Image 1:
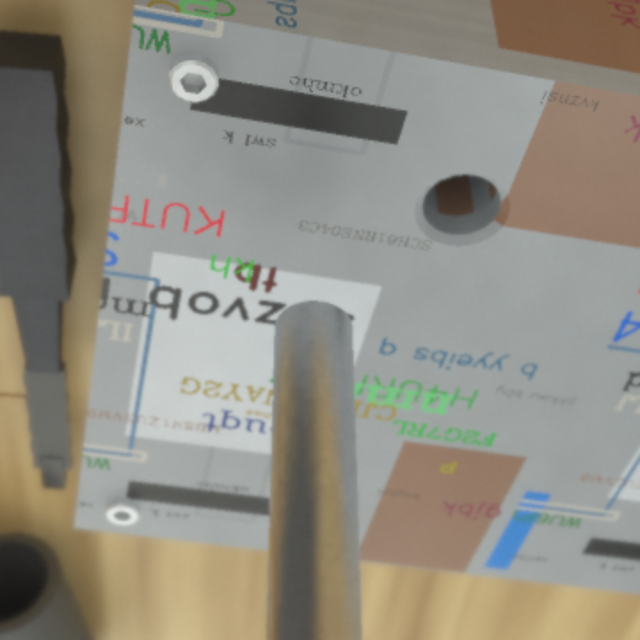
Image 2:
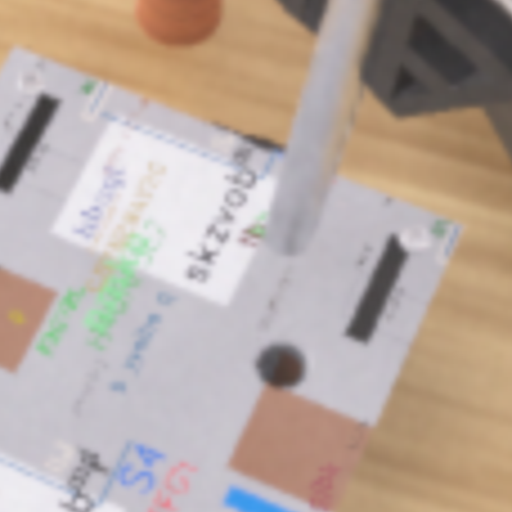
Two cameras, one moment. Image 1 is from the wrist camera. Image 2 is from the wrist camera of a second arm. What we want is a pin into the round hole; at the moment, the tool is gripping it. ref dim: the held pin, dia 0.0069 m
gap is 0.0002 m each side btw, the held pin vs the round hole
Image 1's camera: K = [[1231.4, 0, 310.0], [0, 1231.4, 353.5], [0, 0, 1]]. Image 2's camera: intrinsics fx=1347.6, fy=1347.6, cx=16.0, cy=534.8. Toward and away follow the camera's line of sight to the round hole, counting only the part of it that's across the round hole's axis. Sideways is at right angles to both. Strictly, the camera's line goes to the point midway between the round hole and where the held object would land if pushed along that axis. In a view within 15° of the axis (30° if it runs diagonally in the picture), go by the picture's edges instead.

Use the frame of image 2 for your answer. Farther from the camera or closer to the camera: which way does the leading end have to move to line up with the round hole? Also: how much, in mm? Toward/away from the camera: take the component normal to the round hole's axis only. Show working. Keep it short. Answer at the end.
Image 2: leading end at (287, 235), round hole at (283, 363)
Image 1: leading end at (313, 324), round hole at (462, 210)
Let g be the gap along the axis, d the offset away from image 2's camera, and s the offset to the right in image 2
s ≈ -5.2 mm
In image 2 it looks 16.5 mm out along the axis: 0.44 g + 0.9 d + 0.03 s = 16.5
In image 1 it looks 8.0 mm out along the axis: 0.66 g - 0.22 d - 0.72 s = 8.0
Solving: g = 10.8 mm, d = 13.2 mm
Answer: closer, 13.2 mm
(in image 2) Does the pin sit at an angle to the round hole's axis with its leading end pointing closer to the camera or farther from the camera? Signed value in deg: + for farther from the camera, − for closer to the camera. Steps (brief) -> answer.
If it were straight, the pin would be seen about 31° from end-on
It's seen about 31° from end-on
Its tail end leans 31 - 31 = 0°
Answer: 0
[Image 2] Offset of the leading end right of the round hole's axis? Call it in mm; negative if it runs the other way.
-5.2
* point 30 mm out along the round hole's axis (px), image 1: (495, 471)
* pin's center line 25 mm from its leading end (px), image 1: (314, 565)
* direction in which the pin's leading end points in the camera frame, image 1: [0.00, -0.73, 0.68]
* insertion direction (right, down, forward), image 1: [0.00, -0.73, 0.68]
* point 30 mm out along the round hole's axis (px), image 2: (322, 259)
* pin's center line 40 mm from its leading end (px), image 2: (347, 48)
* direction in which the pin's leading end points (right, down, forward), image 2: [0.03, 0.30, 0.95]
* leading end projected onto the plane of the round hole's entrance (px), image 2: (275, 273)
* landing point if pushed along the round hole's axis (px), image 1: (313, 241)
